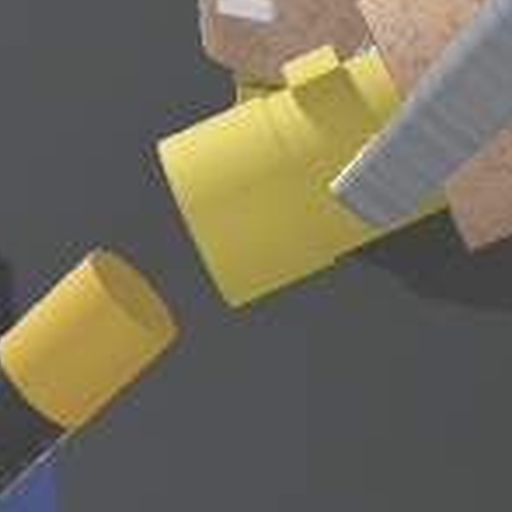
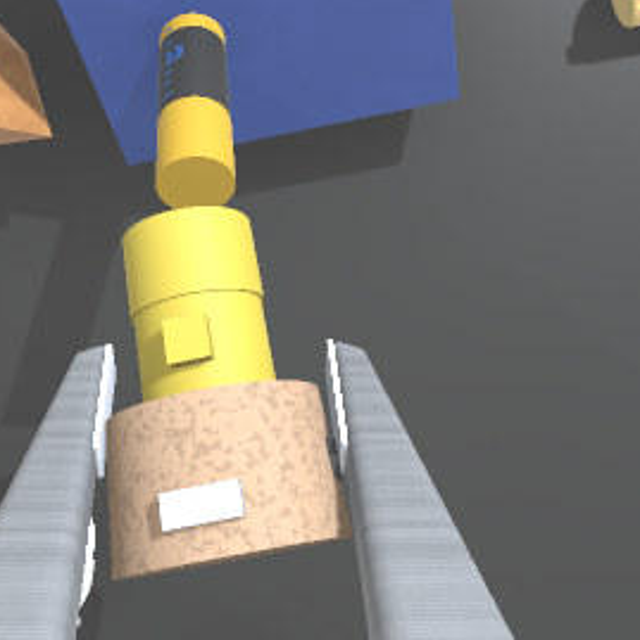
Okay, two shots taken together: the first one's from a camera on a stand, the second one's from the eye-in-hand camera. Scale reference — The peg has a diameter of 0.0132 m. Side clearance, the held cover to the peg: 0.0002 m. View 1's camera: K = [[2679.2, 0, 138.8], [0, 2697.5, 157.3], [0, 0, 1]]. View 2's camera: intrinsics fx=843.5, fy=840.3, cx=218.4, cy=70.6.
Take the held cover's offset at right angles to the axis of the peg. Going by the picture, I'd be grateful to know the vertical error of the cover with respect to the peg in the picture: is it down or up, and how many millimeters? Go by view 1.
Up, 0.9 mm
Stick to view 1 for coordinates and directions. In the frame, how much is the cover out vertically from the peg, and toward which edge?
0.9 mm, toward the top edge
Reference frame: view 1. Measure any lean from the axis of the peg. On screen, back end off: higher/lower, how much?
Lower, 19°
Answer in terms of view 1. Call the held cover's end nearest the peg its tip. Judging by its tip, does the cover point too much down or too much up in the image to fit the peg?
up
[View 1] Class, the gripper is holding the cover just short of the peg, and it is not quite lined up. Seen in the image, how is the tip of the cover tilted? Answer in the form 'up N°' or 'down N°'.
up 19°
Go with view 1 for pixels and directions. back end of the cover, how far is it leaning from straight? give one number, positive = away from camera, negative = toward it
+12°
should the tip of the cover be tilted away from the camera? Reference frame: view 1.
yes
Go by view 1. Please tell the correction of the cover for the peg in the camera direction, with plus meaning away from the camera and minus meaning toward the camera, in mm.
+1.9 mm
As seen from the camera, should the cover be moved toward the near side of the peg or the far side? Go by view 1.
far
